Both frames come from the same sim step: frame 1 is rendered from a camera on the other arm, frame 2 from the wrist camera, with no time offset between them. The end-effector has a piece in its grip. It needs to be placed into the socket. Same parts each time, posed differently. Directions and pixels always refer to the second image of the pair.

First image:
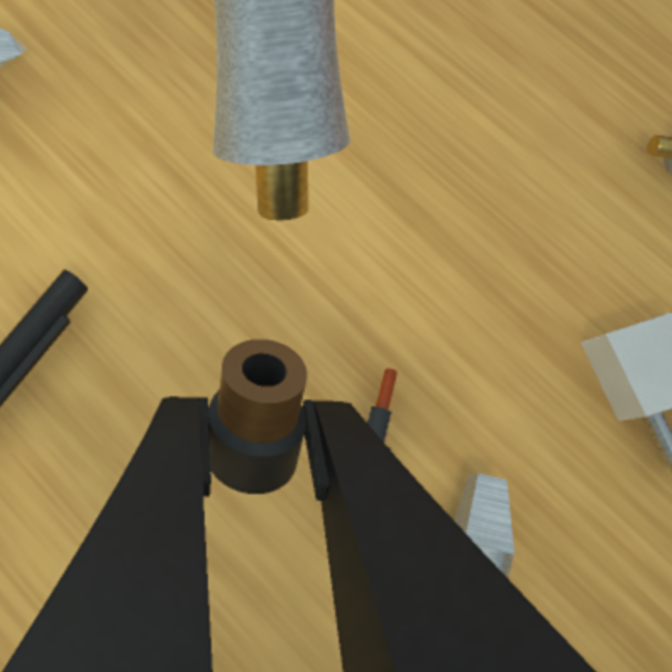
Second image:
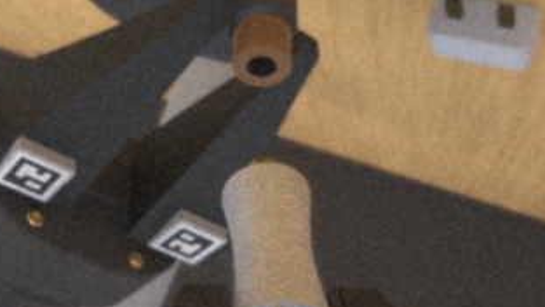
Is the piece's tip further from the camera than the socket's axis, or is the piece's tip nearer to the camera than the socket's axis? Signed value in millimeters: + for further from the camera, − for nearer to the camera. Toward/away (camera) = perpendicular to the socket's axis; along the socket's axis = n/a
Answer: -1.4
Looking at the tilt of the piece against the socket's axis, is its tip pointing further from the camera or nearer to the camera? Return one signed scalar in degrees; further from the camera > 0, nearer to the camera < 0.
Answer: 18
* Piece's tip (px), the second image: (262, 169)
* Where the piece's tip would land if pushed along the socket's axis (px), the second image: (264, 62)

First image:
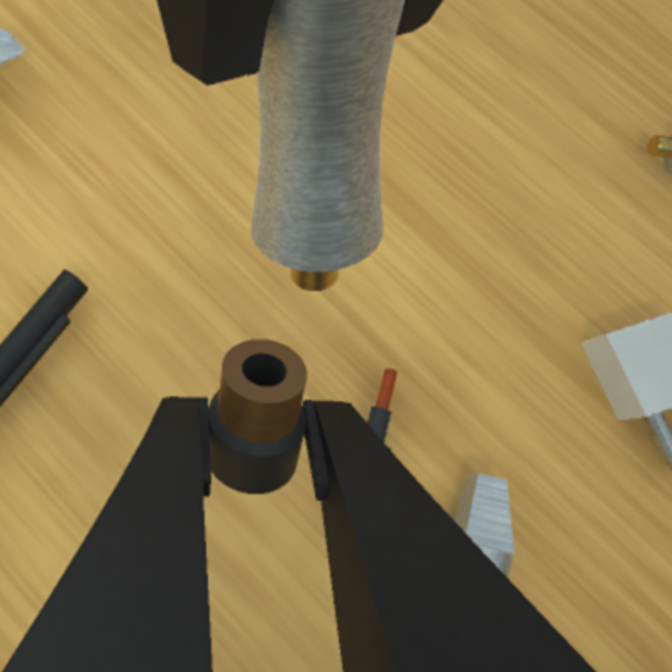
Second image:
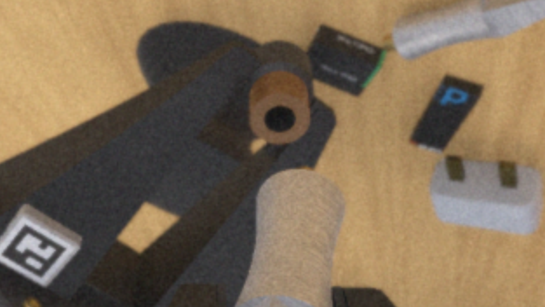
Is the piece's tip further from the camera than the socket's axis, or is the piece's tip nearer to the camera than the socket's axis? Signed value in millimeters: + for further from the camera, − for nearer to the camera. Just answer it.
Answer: 2.9
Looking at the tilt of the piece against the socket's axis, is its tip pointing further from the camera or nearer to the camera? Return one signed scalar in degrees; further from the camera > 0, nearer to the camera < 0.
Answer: 3
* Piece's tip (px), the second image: (304, 179)
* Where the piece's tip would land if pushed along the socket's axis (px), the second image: (299, 128)

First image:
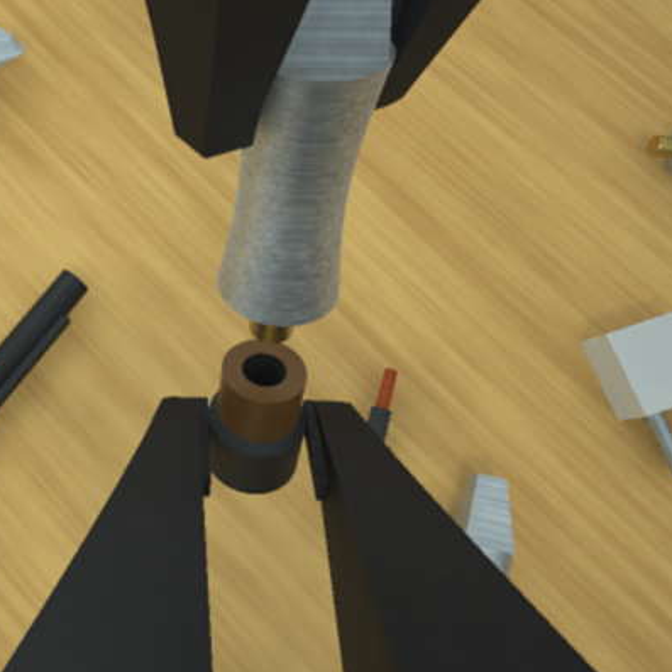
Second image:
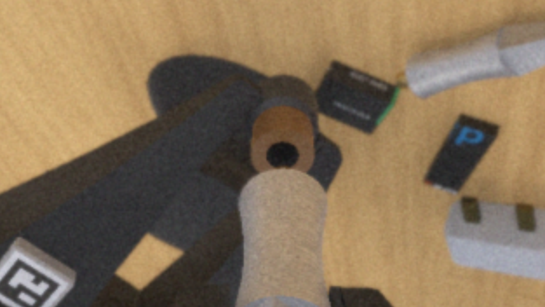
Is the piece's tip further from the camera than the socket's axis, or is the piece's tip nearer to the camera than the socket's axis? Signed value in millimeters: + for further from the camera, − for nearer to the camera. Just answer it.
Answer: -0.1
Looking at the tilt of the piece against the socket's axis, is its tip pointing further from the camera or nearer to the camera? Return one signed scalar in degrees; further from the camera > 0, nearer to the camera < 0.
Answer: 0
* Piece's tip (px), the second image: (282, 179)
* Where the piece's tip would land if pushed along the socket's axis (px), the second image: (282, 155)

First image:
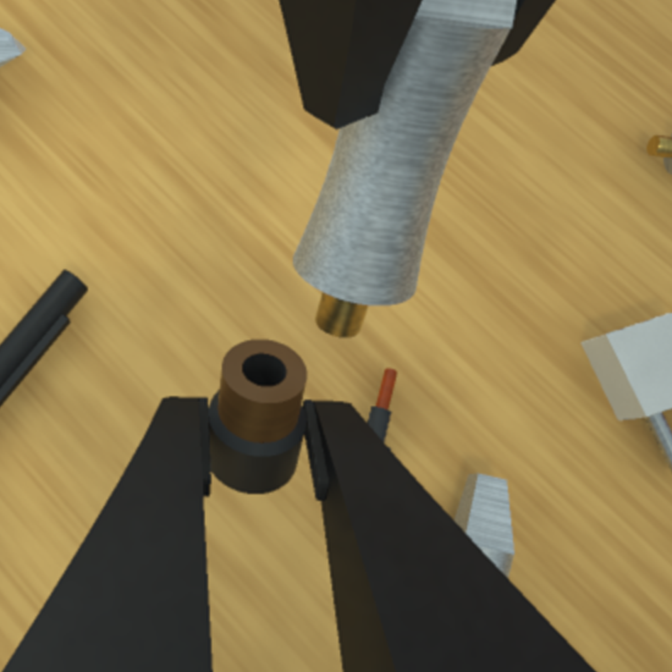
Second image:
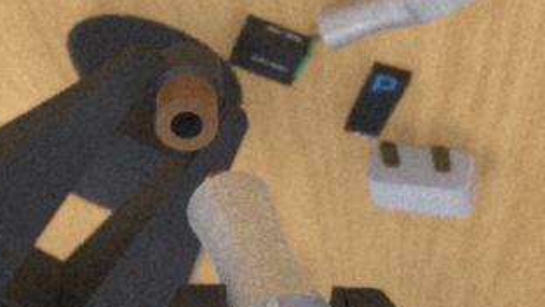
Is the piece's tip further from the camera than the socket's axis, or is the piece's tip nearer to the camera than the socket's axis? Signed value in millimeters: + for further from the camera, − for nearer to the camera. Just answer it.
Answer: 6.6
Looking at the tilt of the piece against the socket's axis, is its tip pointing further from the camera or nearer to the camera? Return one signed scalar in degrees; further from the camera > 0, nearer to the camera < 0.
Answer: 5
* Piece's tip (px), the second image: (219, 182)
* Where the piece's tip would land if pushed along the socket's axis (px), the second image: (217, 150)

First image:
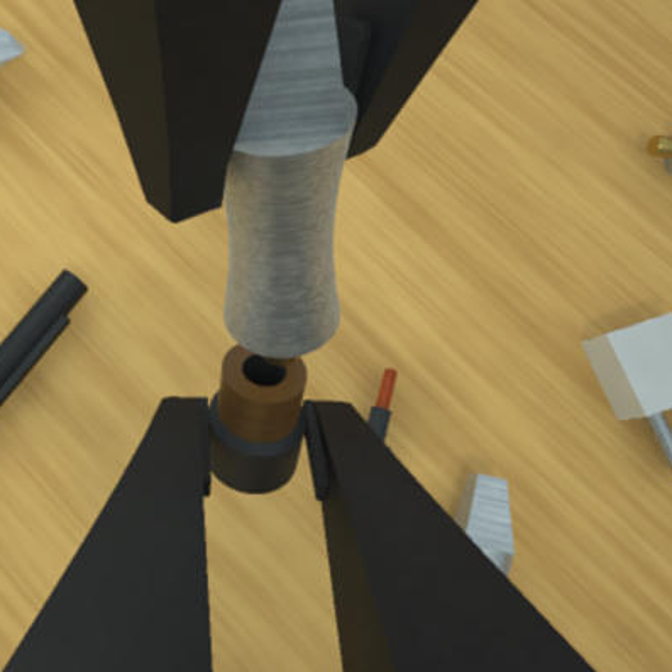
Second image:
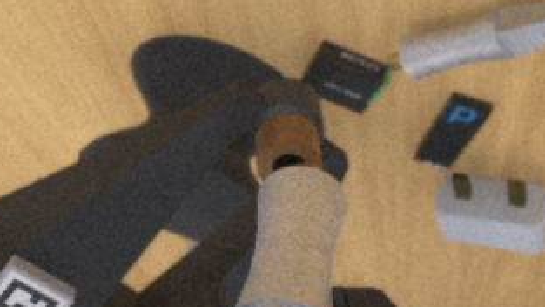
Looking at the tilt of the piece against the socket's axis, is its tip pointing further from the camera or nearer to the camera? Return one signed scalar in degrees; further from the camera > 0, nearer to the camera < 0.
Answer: 2
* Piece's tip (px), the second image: (305, 175)
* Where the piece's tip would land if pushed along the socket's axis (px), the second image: (305, 167)
